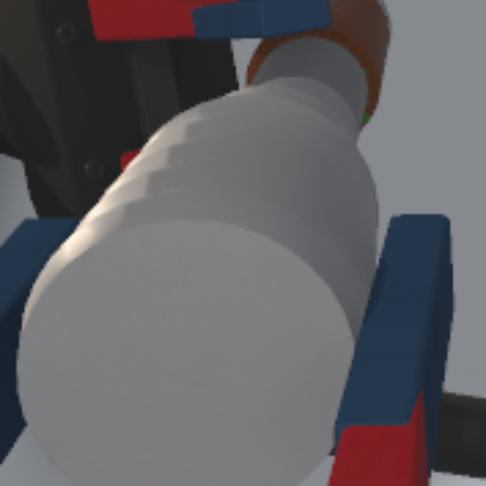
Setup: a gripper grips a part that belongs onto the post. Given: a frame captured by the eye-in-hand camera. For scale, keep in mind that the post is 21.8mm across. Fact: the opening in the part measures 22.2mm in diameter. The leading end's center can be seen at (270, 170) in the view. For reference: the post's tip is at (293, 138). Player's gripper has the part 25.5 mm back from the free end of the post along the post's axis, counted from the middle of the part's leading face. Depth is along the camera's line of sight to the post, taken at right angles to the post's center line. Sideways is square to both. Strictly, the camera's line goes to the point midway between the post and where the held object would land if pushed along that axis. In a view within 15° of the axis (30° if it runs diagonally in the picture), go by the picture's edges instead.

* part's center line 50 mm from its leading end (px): (220, 299)
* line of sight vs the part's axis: 17 degrees
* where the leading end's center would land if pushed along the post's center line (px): (291, 116)
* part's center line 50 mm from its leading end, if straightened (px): (204, 338)

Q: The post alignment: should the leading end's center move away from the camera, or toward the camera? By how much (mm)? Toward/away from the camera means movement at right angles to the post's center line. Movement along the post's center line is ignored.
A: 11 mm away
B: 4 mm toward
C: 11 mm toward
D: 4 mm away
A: D

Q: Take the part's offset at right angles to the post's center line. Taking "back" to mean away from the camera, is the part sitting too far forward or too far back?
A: too far forward

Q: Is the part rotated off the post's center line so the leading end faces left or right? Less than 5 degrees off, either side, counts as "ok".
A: ok

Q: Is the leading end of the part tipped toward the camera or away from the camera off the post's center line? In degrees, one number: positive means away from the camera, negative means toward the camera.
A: 6
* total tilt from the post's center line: 6 degrees
